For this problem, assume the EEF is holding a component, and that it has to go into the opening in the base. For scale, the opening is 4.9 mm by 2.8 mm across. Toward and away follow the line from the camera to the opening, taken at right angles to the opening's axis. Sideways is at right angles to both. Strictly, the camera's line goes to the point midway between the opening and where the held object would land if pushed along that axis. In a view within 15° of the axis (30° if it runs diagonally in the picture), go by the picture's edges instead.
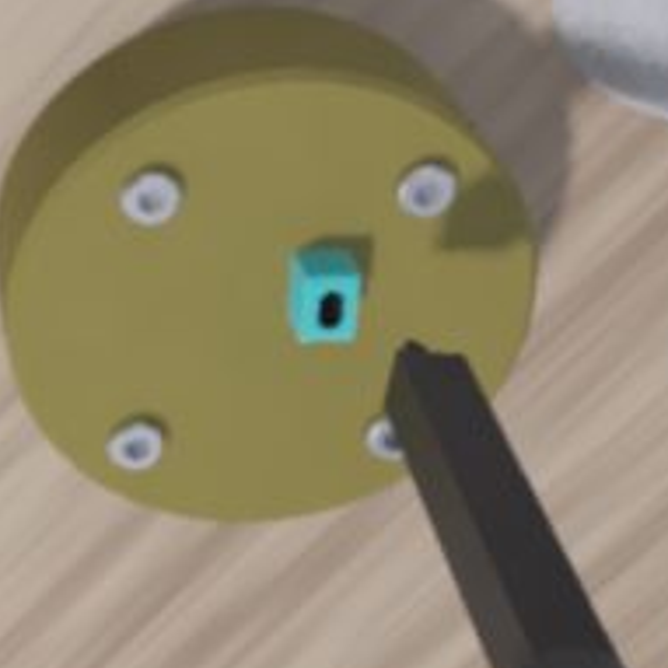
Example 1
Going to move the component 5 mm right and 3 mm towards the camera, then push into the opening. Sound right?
No. That move goes the wrong way. Tilt the component's back end 3° right, pivoting on its tip. Turn it 6° counterclockwise, as seen from its back end. Move the component 5 mm left and 3 mm towards the camera. Then push it straight in.
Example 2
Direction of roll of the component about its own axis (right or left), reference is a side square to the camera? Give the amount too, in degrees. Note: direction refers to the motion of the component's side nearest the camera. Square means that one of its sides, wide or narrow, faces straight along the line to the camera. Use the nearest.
Right, 32°
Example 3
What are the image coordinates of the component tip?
(408, 347)
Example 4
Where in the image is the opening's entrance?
(331, 310)
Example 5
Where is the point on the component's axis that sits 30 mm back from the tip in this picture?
(510, 571)
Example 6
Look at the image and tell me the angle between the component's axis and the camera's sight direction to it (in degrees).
39°
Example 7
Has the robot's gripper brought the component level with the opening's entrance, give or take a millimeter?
No
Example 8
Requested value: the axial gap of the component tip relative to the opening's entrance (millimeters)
6 mm
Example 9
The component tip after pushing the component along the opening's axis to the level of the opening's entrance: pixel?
(387, 309)
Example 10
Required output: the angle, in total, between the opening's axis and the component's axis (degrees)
3°
